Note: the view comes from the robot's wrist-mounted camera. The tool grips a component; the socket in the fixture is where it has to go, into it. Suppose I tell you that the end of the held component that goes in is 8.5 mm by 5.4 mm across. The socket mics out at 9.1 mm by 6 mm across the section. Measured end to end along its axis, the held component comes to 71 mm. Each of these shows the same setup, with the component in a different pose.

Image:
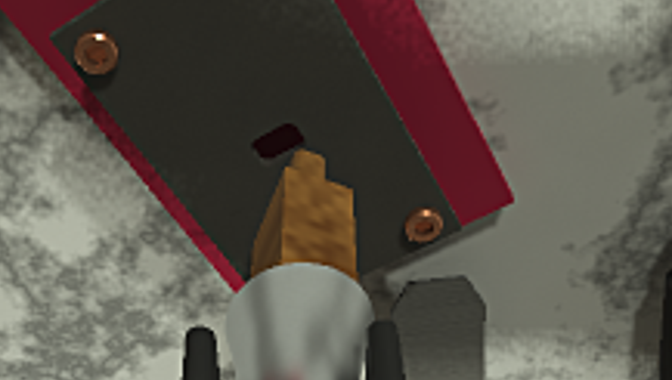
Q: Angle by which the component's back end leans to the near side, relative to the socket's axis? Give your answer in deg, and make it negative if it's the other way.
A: 5

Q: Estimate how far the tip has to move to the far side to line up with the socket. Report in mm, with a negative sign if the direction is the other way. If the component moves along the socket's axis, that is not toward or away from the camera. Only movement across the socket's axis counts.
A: 2.3

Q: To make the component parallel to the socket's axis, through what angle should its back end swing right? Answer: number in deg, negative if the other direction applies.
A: 2
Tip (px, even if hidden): x=302, y=174
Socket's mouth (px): x=278, y=145

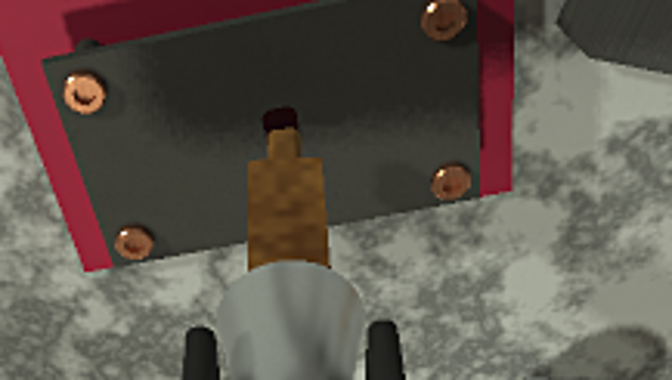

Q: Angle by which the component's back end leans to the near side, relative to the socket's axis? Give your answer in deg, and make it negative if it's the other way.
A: 0

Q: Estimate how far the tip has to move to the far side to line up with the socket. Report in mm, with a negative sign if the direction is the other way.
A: 3.2

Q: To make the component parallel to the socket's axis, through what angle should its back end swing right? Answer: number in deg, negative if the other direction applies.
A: 4
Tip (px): x=284, y=151
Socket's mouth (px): x=282, y=131

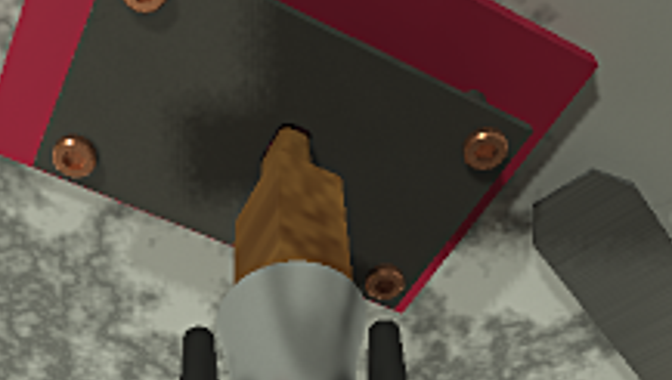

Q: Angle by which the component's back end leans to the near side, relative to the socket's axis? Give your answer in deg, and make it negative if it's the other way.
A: 0

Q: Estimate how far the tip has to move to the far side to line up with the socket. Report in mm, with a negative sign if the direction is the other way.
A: 0.2

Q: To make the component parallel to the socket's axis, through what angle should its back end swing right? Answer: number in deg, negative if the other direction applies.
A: 0
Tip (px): x=285, y=151
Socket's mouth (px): x=286, y=149

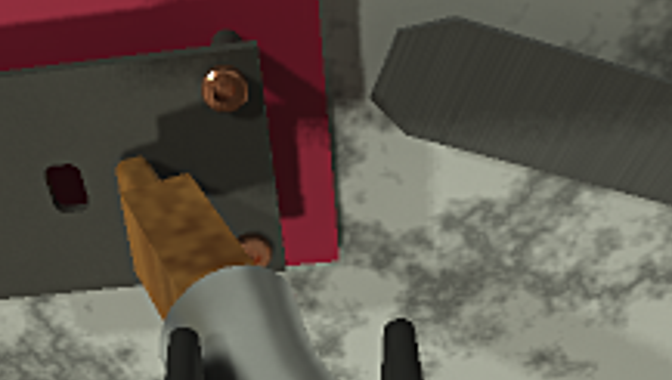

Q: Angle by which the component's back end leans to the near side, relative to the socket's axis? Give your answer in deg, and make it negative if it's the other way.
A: 10

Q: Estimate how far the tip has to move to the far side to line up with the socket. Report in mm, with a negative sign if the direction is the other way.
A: 5.7

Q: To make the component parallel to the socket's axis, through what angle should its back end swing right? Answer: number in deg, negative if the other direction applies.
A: -21
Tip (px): x=134, y=181
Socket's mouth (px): x=67, y=189

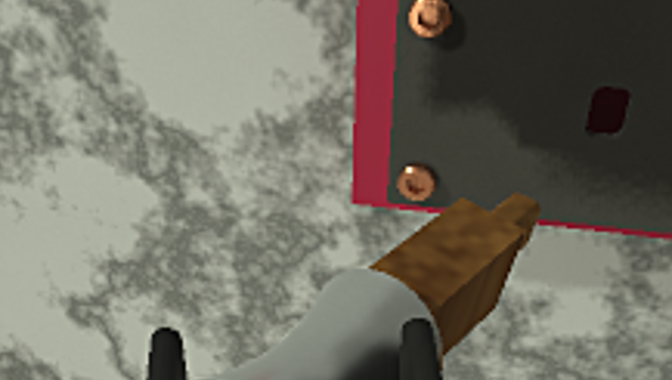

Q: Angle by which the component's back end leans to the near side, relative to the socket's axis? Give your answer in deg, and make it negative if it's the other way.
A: 6

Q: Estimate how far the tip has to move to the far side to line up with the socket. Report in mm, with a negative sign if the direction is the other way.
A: -6.4

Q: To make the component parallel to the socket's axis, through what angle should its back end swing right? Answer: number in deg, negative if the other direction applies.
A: 21
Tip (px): x=519, y=219
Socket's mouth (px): x=607, y=113

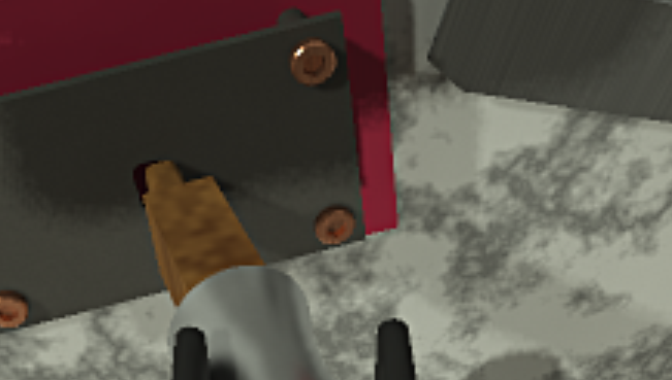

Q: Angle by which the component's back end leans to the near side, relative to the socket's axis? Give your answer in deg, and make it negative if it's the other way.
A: 2

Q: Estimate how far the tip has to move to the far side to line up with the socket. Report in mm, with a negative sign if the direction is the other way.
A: 0.4

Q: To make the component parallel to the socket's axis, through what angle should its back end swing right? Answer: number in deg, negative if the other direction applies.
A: -7
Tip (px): x=163, y=184
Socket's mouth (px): x=154, y=186

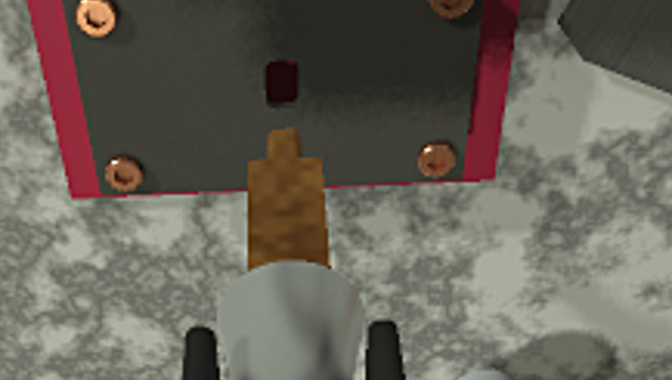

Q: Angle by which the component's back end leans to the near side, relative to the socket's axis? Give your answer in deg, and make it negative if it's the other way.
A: 0

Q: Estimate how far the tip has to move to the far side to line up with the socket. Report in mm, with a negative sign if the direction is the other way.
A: 0.0

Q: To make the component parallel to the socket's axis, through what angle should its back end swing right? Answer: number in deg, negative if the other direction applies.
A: 0
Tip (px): x=284, y=151
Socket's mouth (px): x=282, y=85

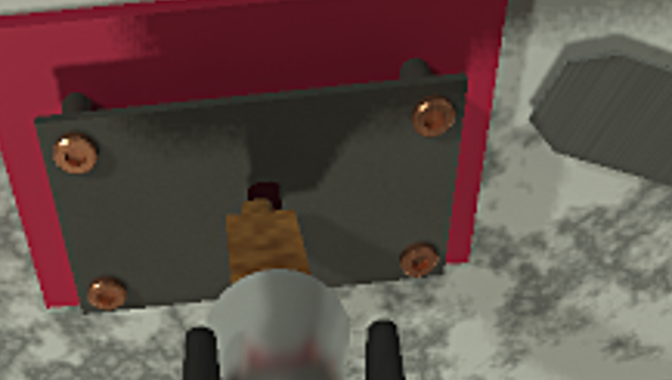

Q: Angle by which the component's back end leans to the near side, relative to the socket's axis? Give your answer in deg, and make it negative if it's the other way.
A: 16

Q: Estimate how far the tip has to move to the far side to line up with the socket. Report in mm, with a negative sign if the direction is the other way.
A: 1.7

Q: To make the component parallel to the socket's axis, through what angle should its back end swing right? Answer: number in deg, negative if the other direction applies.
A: 0
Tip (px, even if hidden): x=257, y=223
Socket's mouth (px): x=265, y=203
